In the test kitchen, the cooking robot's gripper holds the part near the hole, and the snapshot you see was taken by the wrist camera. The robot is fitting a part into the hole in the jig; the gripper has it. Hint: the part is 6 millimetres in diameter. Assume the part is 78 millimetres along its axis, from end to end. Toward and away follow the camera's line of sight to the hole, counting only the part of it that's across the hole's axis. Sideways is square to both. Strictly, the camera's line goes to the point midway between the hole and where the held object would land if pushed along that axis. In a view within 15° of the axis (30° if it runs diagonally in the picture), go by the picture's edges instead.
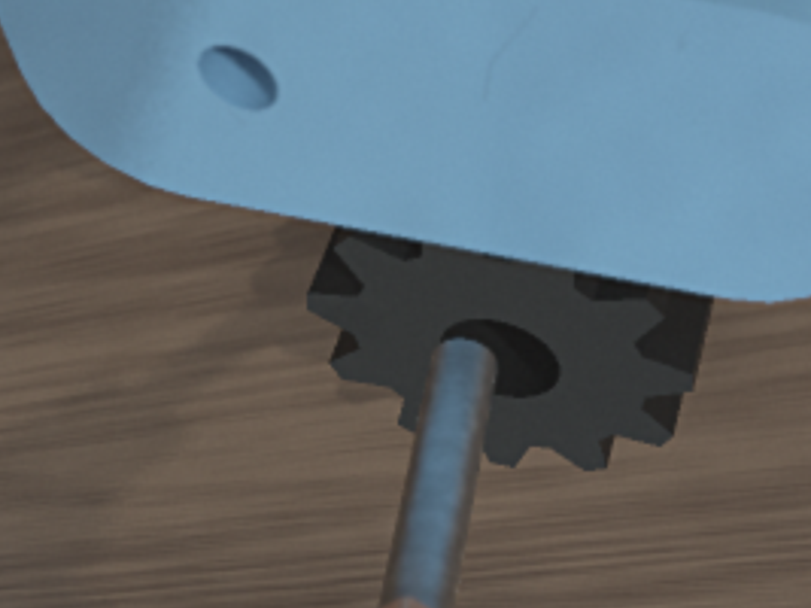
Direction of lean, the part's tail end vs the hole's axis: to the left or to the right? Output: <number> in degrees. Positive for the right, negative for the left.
4

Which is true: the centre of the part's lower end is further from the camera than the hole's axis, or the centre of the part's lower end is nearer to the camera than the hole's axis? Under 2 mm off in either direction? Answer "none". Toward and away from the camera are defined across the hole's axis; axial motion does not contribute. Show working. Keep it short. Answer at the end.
Leading end at [465, 358], hole at [238, 78]
Gap along the axis ≈ 3.6 mm
Pushed straight in, it lands at [475, 328]
Its miss has a component of 130.5 px further from the camera
Scale that way ≈ 7.32 px/mm
Offset = 130.5 / 7.32 = 17.8 mm
=> Further

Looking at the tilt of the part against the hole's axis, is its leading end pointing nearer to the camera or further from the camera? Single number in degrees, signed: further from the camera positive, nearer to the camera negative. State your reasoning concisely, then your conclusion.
Leading end at [465, 358]
20 mm back along its center line: [432, 527]
If it were straight, that would be at [404, 540]
The difference has a component of 19.1 px nearer to the camera
At about 5.68 px/mm, that's 19.1 / 5.68 = 3.4 mm
Its tail end leans asin(3.4 / 20) = 10° that way, so its leading end points further from the camera
=> 10
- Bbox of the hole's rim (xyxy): [198, 45, 278, 110]
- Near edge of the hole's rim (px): [245, 51]
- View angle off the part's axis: 46°
